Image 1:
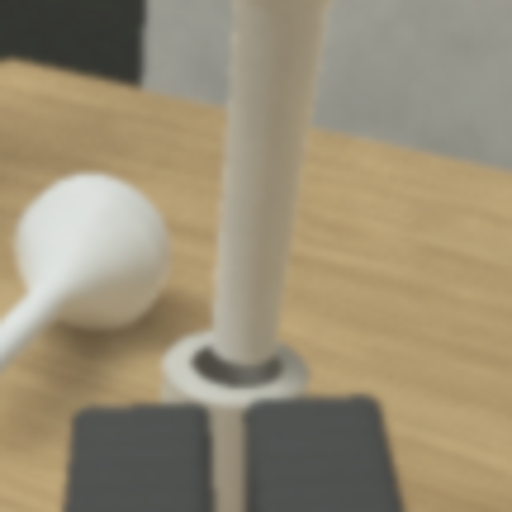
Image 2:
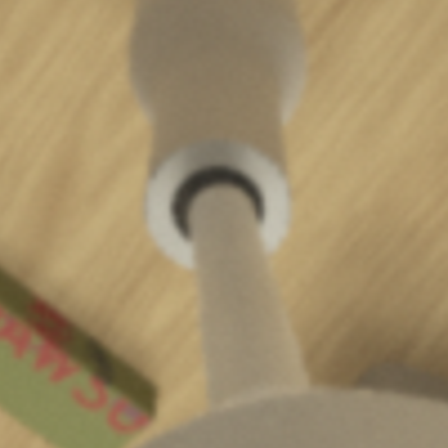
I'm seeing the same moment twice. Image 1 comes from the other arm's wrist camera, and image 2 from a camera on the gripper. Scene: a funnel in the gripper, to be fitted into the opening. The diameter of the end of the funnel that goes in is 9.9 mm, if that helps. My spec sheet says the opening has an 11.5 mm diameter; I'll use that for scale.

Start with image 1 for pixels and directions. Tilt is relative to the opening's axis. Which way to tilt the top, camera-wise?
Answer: Away from the camera.
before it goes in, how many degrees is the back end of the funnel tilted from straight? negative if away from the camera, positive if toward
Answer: +5°
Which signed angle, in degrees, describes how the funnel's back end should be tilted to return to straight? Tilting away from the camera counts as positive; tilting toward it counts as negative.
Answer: +5°
